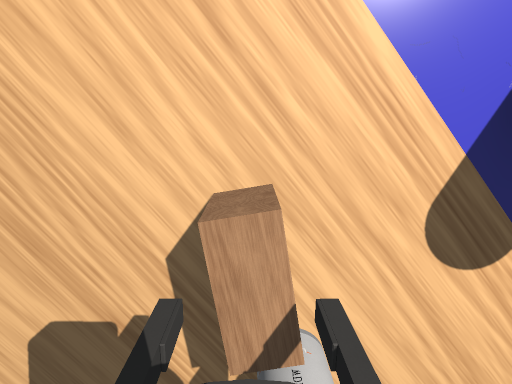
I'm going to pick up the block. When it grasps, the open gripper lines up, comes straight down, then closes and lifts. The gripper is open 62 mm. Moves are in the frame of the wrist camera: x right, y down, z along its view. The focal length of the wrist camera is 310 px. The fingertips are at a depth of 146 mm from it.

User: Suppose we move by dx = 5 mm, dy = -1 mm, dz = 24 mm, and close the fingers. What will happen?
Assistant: It's held firmly, and lifts cleanly.

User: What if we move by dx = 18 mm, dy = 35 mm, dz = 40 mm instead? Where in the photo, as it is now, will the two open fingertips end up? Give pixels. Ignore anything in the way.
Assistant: [228, 342] and [331, 342]
